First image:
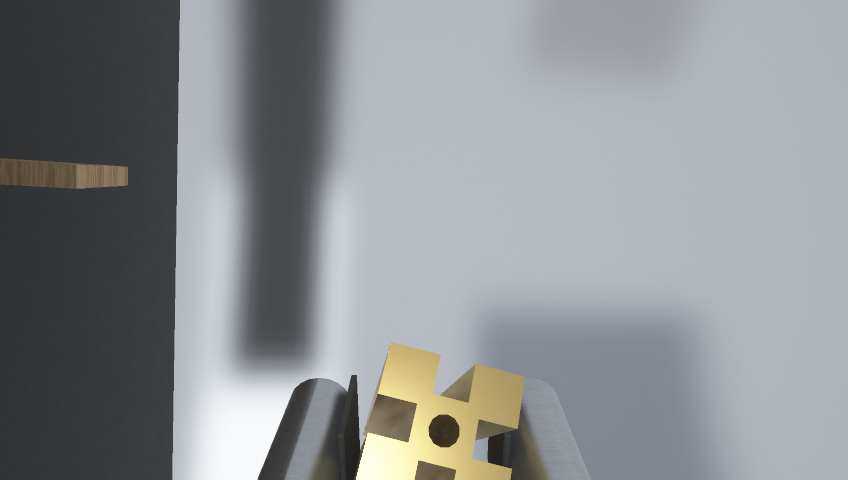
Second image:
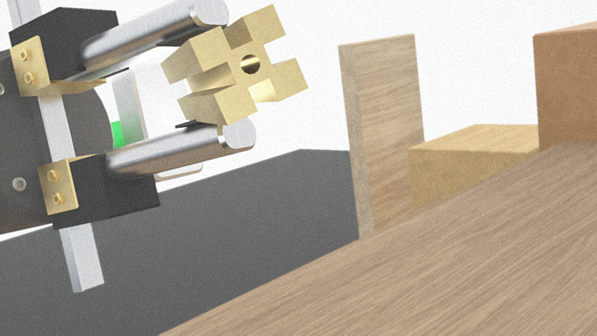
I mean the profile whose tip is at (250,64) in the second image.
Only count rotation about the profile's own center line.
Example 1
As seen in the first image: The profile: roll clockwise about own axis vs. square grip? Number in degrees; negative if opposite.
13
